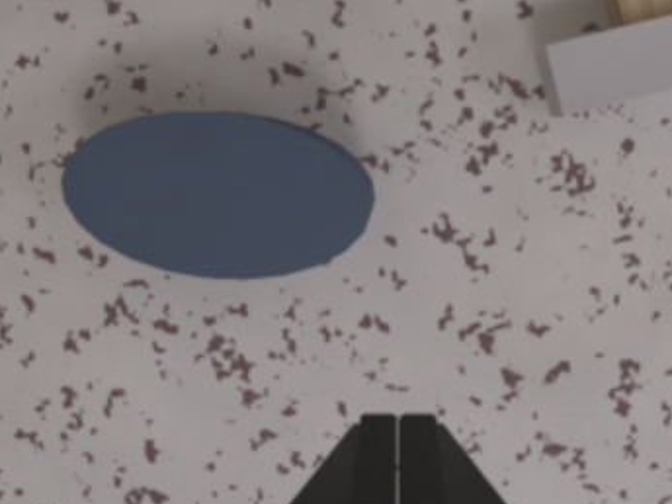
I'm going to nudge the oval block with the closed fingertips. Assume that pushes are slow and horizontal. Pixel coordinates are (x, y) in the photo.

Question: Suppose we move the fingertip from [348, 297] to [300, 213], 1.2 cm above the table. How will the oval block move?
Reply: It slides, and turns counterclockwise by about 10° (seen from above).
